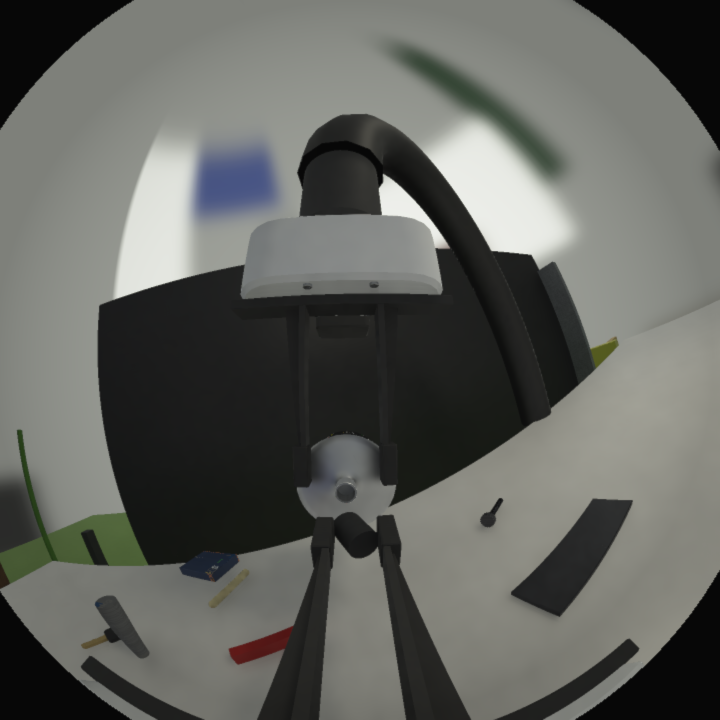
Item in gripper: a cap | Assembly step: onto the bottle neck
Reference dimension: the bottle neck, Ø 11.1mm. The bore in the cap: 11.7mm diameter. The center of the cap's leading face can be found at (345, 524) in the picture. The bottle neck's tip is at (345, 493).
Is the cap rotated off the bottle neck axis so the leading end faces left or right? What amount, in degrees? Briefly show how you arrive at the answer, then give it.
Leading end at (345, 524)
10 mm back along its center line: (355, 535)
If it were straight, that would be at (345, 532)
The difference has a component of 9.8 px right
At about 2.23 px/mm, that's 9.8 / 2.23 = 4.4 mm
Its rear end leans asin(4.4 / 10) = 26° that way, so its leading end points left
Answer: left, 26 degrees

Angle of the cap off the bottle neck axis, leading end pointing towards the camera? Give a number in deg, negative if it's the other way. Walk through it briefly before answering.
Leading end at (345, 524)
10 mm back along its center line: (355, 535)
If it were straight, that would be at (345, 532)
The difference has a component of 3.7 px farther from the camera
At about 1.89 px/mm, that's 3.7 / 1.89 = 2.0 mm
Its rear end leans asin(2.0 / 10) = 12° that way, so its leading end points closer to the camera
Answer: 12

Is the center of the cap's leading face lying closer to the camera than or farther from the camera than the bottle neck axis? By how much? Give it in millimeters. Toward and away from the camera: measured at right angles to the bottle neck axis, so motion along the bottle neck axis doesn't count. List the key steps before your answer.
Leading end at (345, 524), bottle neck at (345, 493)
Gap along the axis ≈ 4.1 mm
Pushed straight on, it lands at (345, 521)
Its miss has a component of 28.8 px farther from the camera
Scale that way ≈ 1.83 px/mm
Offset = 28.8 / 1.83 = 15.7 mm
Answer: farther, 15.7 mm

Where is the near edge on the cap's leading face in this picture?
(347, 511)

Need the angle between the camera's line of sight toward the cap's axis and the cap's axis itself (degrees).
42 degrees
